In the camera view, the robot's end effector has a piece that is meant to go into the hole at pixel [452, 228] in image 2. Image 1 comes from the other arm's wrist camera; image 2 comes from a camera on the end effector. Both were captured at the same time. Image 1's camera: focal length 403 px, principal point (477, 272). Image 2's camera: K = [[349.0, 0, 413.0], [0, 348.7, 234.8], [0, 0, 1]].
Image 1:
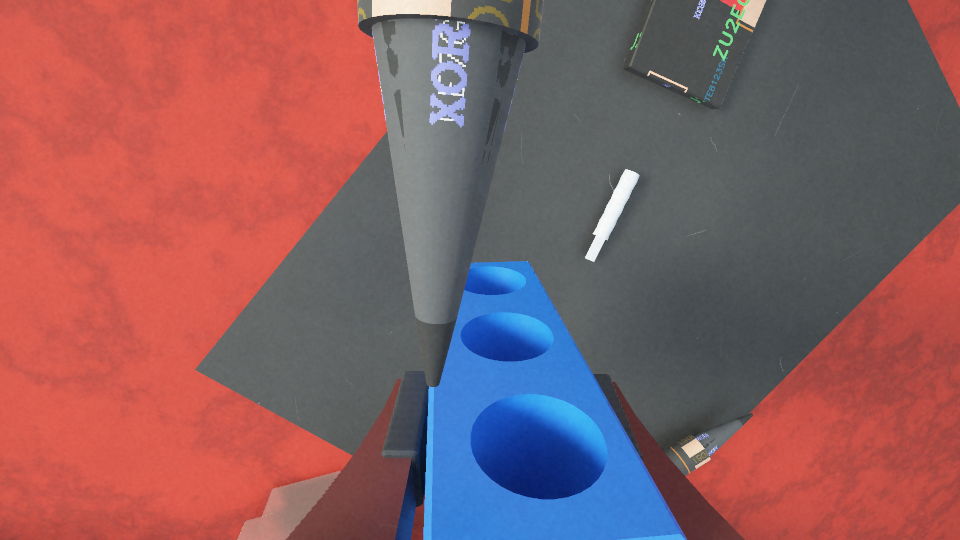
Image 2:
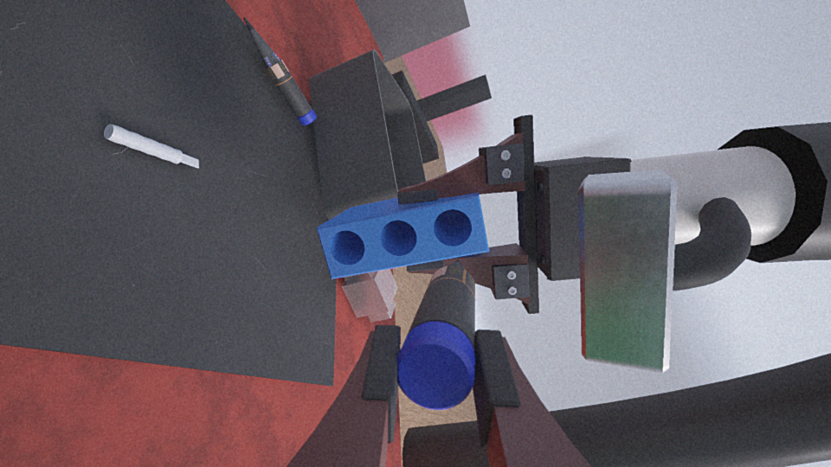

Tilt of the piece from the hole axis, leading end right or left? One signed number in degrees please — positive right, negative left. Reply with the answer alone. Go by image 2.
4
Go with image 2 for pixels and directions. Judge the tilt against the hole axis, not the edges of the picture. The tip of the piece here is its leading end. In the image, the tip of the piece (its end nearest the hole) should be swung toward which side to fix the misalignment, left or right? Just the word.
left
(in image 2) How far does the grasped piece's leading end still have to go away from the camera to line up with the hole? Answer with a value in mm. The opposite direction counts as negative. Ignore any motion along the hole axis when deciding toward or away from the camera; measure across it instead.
-12.9
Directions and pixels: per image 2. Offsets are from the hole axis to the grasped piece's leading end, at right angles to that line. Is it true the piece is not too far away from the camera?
No
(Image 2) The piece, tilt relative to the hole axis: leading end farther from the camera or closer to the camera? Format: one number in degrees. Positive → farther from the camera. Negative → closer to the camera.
4
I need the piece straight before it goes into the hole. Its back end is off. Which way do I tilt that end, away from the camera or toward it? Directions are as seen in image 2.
Away from the camera.
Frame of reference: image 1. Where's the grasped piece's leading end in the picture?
(432, 383)
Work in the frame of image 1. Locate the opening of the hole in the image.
(537, 438)
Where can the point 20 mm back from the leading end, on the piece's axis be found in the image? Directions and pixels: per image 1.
(441, 217)
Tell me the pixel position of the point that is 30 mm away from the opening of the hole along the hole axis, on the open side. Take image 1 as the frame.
(554, 213)
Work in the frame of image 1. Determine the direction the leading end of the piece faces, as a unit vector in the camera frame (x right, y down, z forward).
[-0.08, 0.94, 0.33]
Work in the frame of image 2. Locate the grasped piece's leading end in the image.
(457, 261)
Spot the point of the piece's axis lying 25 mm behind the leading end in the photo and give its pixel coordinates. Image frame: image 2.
(454, 278)
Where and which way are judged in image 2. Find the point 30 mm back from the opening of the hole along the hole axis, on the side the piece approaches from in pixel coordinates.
(452, 246)
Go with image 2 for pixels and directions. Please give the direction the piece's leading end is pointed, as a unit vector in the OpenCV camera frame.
[0.18, -0.18, 0.97]
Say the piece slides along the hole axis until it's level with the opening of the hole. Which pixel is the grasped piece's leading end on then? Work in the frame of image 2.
(457, 254)
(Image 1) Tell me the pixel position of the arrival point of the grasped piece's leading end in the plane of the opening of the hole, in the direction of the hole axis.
(436, 444)
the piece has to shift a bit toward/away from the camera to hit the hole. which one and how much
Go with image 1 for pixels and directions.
away, 1.4 mm
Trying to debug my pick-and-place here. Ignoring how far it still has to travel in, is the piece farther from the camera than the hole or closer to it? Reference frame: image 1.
Closer
